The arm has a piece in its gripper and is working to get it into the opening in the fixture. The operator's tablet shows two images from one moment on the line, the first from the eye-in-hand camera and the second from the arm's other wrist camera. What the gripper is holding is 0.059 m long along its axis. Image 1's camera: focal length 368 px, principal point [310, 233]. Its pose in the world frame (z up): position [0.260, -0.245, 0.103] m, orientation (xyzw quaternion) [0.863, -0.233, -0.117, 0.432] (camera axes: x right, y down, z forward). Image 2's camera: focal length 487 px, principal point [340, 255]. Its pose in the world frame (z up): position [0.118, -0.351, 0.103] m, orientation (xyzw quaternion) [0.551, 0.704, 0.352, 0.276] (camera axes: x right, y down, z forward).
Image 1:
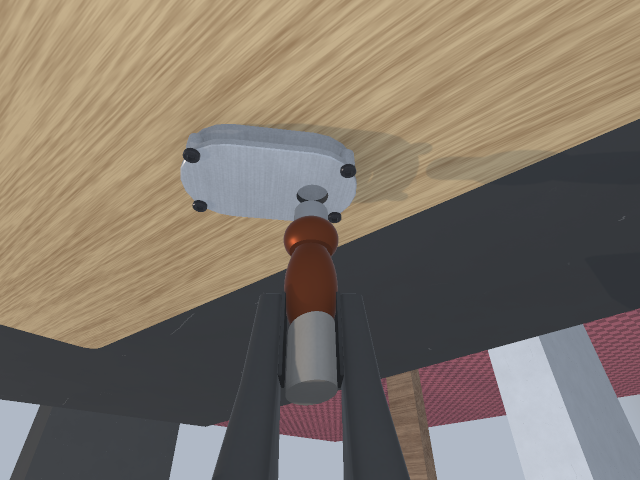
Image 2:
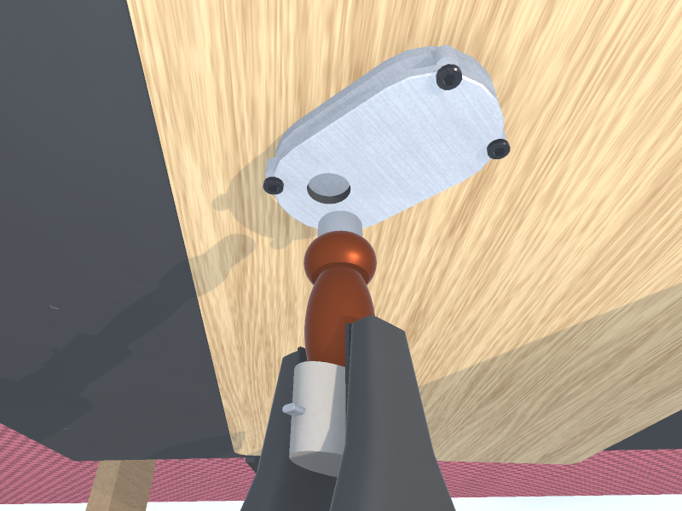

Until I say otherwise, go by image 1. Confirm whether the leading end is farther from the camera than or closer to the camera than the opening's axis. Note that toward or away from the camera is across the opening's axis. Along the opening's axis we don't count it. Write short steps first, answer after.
Image 1: leading end at [311, 211], opening at [312, 195]
Image 2: leading end at [340, 224], opening at [328, 189]
Let g be the gap along the axis, d the offset away from image 1's camera, and s the offset to the right in image 1
s ≈ -0.5 mm
In image 1 it looks 5.2 mm out along the axis: 0.73 g + 0.68 d = 5.2
In image 2 it looks 9.1 mm out along the axis: 0.71 g - 0.47 d + 0.52 s = 9.1
Solving: g = 10.7 mm, d = -3.8 mm
Final answer: closer
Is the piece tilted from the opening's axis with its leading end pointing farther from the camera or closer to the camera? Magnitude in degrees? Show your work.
Leading end at [311, 211]
50 mm back along its center line: [310, 356]
If it were straight, that would be at [311, 356]
The difference has a component of 0.1 px closer to the camera
At about 1.27 px/mm, that's 0.1 / 1.27 = 0.1 mm
Its tail end leans asin(0.1 / 50) = 0° that way
Final answer: 0°
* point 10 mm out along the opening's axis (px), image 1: [312, 216]
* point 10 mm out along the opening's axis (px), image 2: [328, 217]
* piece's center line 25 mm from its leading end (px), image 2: [340, 308]
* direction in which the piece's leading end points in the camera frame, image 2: [0.00, -0.80, 0.60]
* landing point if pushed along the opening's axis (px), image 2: [340, 195]
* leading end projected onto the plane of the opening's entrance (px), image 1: [311, 188]
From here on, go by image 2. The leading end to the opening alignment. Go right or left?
left
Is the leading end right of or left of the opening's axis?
right
